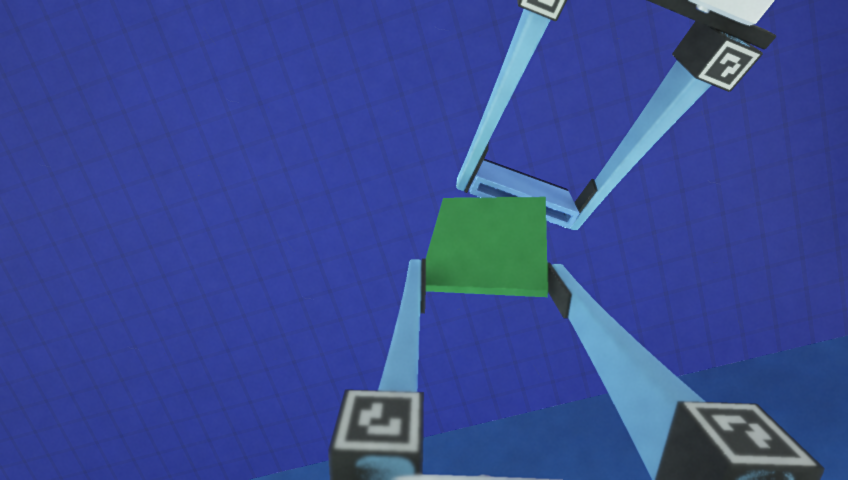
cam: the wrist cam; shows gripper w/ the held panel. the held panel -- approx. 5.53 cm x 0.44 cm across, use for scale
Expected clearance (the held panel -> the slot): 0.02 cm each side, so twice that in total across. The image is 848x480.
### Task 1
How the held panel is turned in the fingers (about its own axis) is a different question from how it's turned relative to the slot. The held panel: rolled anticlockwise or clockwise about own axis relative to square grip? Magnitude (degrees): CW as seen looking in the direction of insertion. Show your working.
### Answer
Across its leading end, its midline runs from (443, 200) to (545, 199)
Square in the fingers, that would run from (443, 193) to (544, 207)
So it's rolled about 11° anticlockwise
=> anticlockwise, 11°

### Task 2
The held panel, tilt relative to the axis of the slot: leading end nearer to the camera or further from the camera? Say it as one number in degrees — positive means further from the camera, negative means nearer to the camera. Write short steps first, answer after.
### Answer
Leading end at (493, 200)
50 mm back along its center line: (484, 263)
If it were straight, that would be at (499, 251)
The difference has a component of 11.3 px further from the camera
At about 1.82 px/mm, that's 11.3 / 1.82 = 6.2 mm
Its back end leans asin(6.2 / 50) = 7° that way, so its leading end points nearer to the camera
=> -7

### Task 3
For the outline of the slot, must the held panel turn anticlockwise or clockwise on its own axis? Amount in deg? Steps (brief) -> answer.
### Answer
Across its leading end, its midline runs from (443, 200) to (545, 199)
Matched to the slot, that would run from (446, 182) to (539, 218)
So it's rolled about 27° anticlockwise
=> clockwise, 27°

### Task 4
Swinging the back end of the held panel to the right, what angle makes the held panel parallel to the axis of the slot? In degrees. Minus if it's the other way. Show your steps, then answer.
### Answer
Leading end at (493, 200)
50 mm back along its center line: (484, 263)
If it were straight, that would be at (499, 251)
The difference has a component of 17.7 px to the left
At about 2.23 px/mm, that's 17.7 / 2.23 = 7.9 mm
Its back end leans asin(7.9 / 50) = 9° that way, so its leading end points to the right
=> 9

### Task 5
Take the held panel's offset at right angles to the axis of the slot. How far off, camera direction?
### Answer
8.4 mm too close to the camera.

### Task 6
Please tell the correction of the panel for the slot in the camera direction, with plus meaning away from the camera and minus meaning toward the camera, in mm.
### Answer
+8.4 mm

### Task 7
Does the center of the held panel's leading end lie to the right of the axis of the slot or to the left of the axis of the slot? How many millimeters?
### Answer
left, 16.5 mm

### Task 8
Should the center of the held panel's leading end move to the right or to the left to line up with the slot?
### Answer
right
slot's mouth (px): (524, 203)
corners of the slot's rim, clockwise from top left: (480, 183), (571, 216), (567, 223), (476, 190)
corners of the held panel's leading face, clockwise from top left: (443, 197), (545, 196), (545, 203), (444, 204)
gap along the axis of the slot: 4.7 mm
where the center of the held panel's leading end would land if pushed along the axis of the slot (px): (492, 196)
